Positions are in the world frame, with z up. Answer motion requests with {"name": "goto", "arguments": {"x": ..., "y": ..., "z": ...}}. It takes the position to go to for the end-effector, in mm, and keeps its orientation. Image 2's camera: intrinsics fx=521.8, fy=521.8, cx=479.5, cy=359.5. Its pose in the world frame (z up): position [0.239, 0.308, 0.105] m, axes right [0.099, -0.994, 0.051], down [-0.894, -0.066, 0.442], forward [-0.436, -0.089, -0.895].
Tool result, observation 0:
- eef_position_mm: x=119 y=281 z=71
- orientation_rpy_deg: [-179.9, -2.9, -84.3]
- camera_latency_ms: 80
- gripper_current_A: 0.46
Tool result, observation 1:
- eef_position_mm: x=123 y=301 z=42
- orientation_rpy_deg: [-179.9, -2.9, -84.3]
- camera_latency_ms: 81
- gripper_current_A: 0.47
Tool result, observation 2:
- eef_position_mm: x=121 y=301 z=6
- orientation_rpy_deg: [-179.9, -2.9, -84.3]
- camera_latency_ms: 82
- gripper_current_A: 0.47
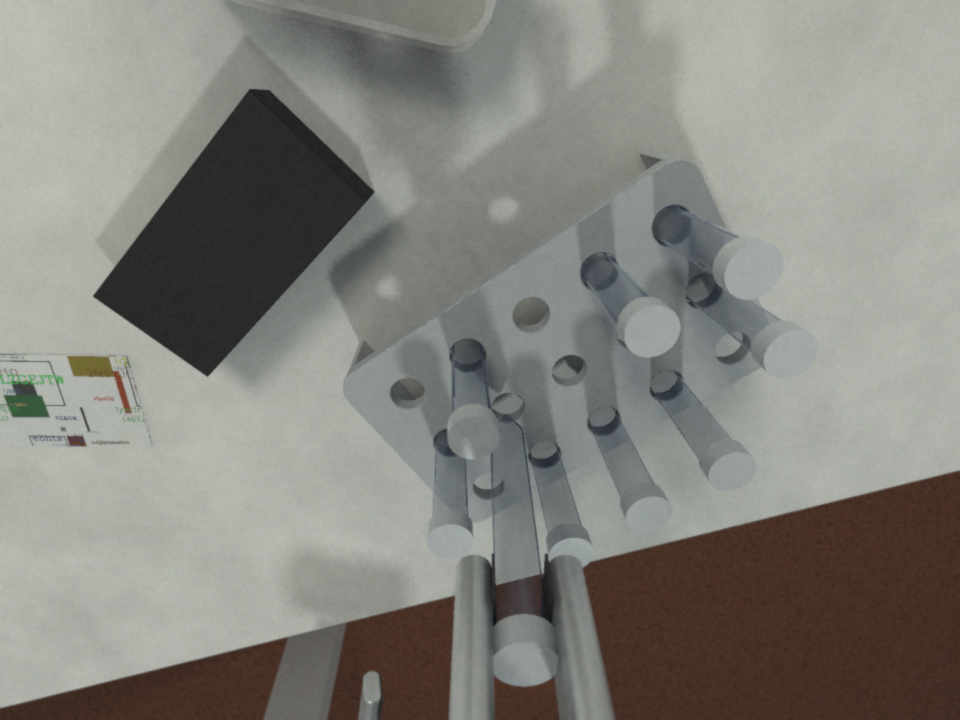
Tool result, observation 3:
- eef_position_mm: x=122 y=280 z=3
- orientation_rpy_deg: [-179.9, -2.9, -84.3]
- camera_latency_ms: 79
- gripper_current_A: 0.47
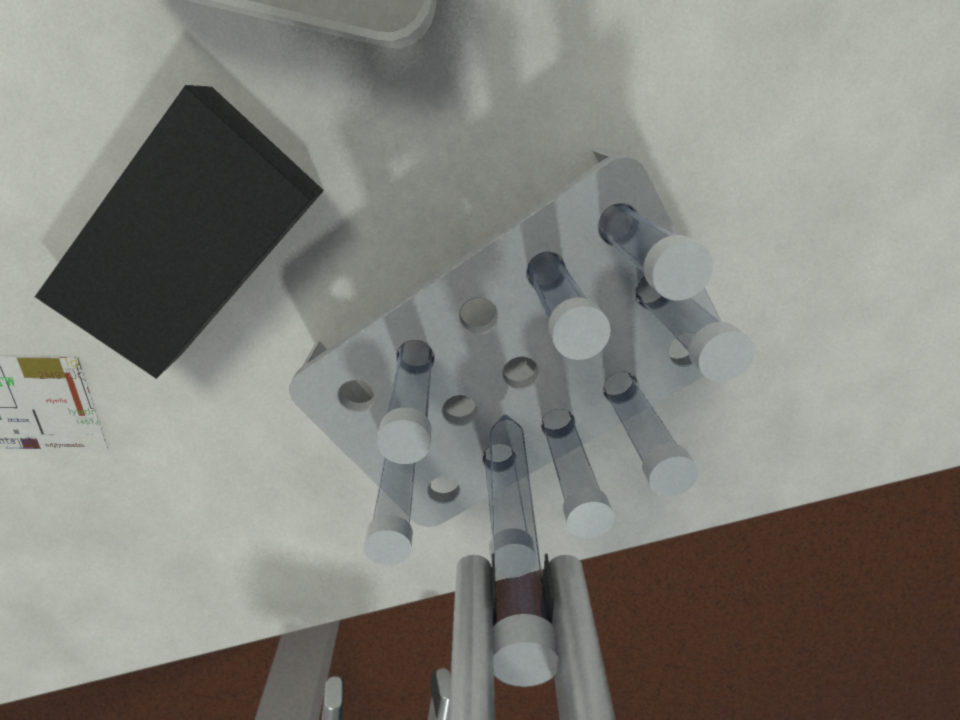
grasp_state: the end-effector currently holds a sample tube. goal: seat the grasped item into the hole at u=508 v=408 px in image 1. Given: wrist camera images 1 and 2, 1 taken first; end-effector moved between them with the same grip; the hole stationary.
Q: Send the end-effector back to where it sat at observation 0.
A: {"name": "goto", "arguments": {"x": 119, "y": 281, "z": 71}}
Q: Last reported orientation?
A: [-179.9, -2.9, -84.3]
